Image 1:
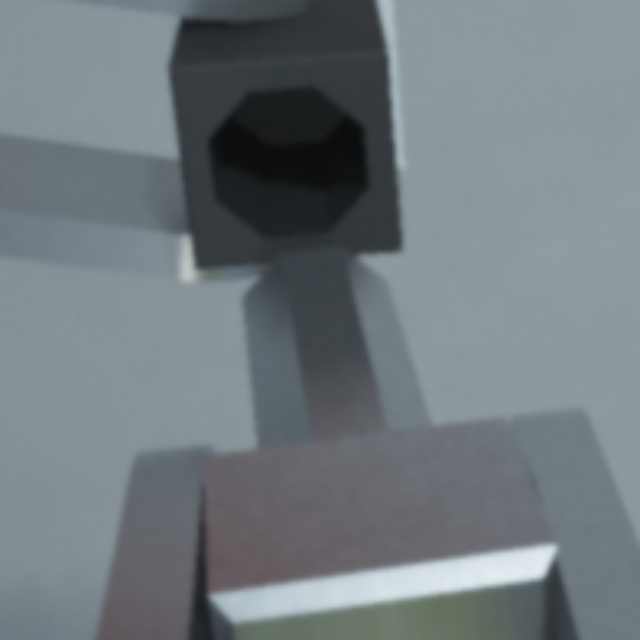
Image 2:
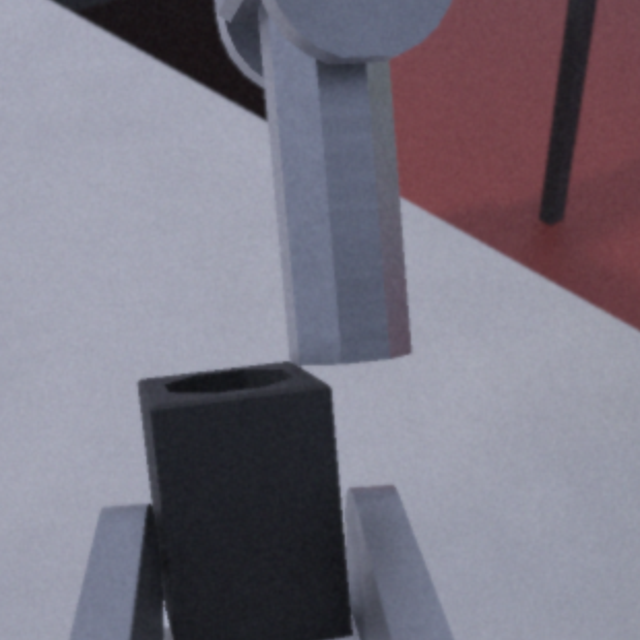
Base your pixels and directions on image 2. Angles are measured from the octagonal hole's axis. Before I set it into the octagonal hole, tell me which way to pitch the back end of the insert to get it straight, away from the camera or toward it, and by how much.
Toward the camera by 4°
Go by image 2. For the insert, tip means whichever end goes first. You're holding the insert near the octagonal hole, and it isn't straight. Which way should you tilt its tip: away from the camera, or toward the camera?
away
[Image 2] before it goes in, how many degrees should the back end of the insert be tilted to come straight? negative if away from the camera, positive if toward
+4°
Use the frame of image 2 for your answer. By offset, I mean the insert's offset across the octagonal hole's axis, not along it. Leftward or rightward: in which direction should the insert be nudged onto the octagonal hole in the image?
Leftward
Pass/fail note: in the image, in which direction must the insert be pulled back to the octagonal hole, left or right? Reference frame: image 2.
Left
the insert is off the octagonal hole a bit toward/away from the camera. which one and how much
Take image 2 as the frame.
away, 3 mm
